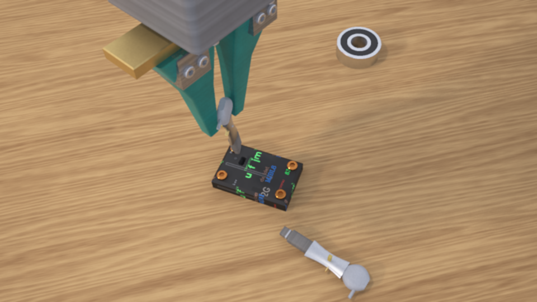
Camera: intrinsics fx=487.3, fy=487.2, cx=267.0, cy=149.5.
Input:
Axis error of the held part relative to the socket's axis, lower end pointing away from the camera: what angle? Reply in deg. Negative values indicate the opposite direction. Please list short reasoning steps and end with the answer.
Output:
If it were straight, the held part would be seen about 33° from end-on
It's seen about 25° from end-on
Its upper end leans 33 - 25 = 8° toward the camera, so its lower end points away from the camera
Answer: 8

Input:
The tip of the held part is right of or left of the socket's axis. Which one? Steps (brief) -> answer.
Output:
Lower end at (238, 149), socket at (242, 160)
Gap along the axis ≈ 12.5 mm
Pushed straight in, it lands at (239, 160)
Its miss has a component of 2.3 px left
Scale that way ≈ 1.52 px/mm
Offset = 2.3 / 1.52 = 1.5 mm
Answer: Left

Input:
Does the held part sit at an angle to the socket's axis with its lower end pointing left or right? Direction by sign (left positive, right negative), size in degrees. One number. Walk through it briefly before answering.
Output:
Lower end at (238, 149)
50 mm back along its center line: (224, 112)
If it were straight, that would be at (229, 101)
The difference has a component of 6.6 px left
At about 1.83 px/mm, that's 6.6 / 1.83 = 3.6 mm
Its upper end leans asin(3.6 / 50) = 4° that way, so its lower end points right
Answer: -4

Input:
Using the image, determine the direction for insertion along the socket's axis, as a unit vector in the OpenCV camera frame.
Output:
[0.04, 0.54, 0.84]

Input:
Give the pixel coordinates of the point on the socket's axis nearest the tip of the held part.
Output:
(240, 150)

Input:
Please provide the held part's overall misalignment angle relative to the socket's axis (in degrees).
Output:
9°
